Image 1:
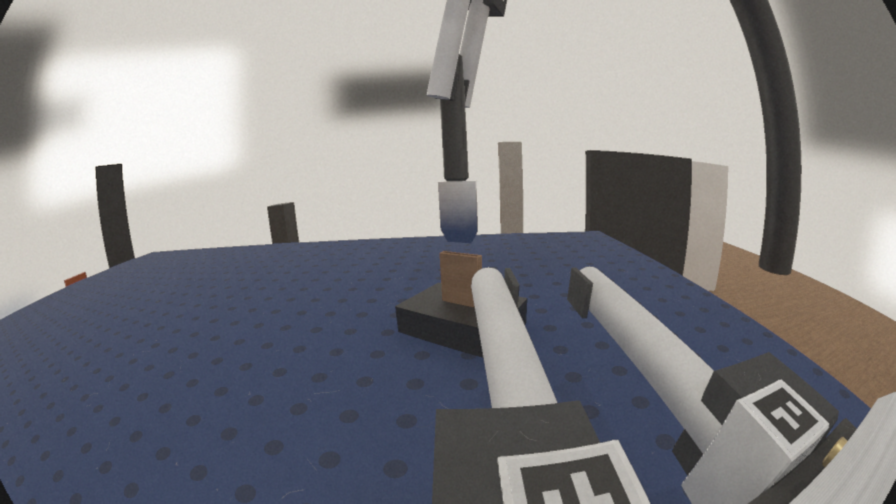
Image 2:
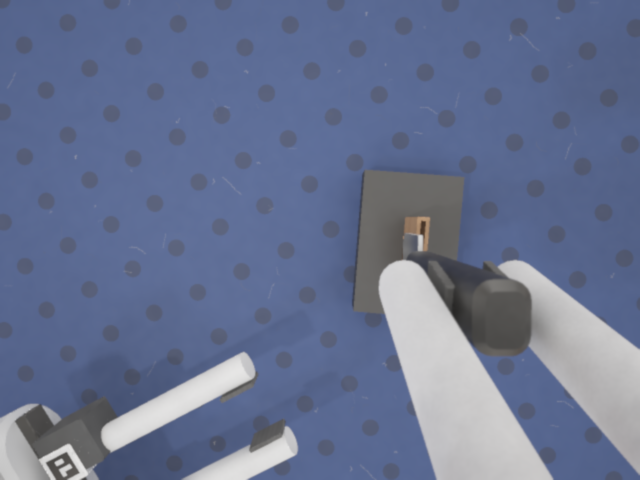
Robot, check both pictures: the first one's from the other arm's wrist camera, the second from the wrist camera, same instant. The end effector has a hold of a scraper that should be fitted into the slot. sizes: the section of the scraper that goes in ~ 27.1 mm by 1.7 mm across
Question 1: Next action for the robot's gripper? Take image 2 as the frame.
Roll the scraper 4° clockwise, as seen from its tail end. Shift the scraper 10.3 mm to the right and 5.1 mm toward the top of the picture. Then push it straight in.
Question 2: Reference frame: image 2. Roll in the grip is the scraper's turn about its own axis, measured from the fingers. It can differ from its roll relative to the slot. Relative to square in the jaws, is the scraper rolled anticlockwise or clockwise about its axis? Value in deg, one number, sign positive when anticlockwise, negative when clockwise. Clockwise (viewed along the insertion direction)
0
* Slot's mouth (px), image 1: (460, 253)
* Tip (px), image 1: (459, 242)
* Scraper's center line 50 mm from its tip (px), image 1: (455, 166)
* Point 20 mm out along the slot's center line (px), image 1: (458, 225)
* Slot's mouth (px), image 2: (421, 249)
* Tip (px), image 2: (403, 261)
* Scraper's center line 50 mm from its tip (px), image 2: (425, 273)
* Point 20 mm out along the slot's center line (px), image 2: (429, 251)
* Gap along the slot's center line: 10.9 mm
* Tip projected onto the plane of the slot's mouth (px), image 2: (400, 259)
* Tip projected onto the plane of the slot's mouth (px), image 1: (459, 258)
